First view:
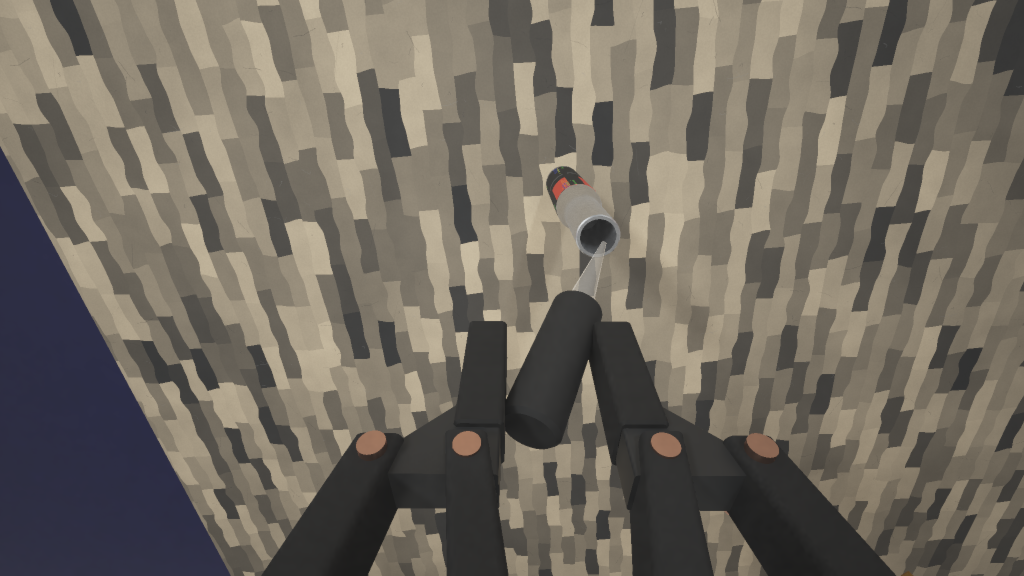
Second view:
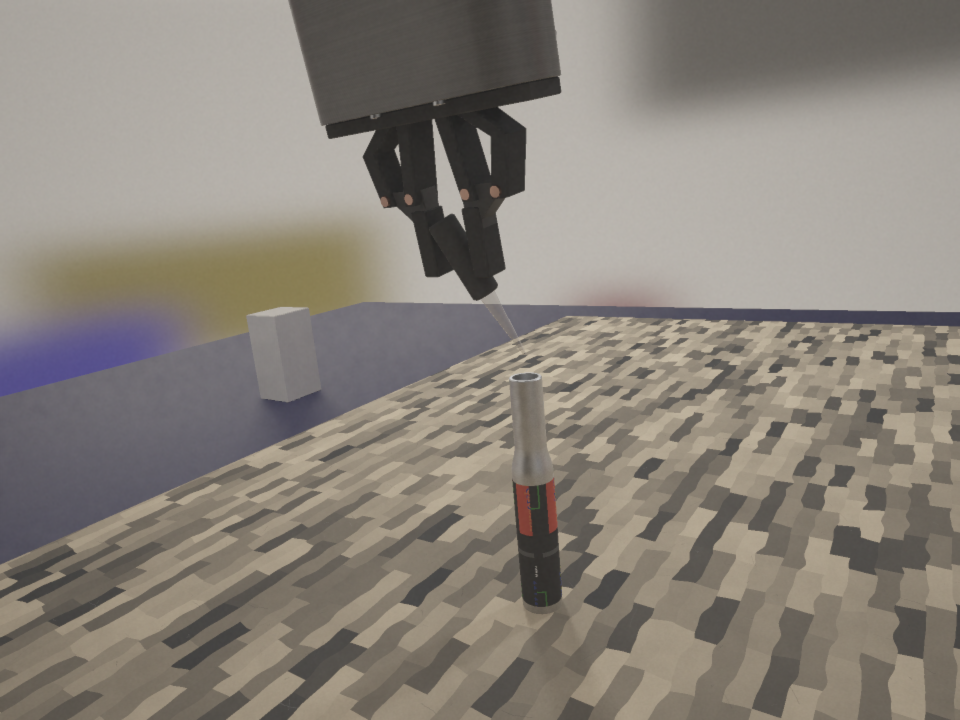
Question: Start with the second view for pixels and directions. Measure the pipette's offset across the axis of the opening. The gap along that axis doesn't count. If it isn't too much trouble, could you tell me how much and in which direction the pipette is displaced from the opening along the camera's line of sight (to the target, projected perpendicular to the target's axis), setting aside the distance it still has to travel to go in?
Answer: 1 mm away from the camera
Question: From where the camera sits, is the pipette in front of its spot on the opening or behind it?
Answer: behind
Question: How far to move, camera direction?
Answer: 1 mm toward the camera.
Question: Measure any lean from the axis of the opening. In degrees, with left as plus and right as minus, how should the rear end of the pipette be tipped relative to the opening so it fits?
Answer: -27.0°
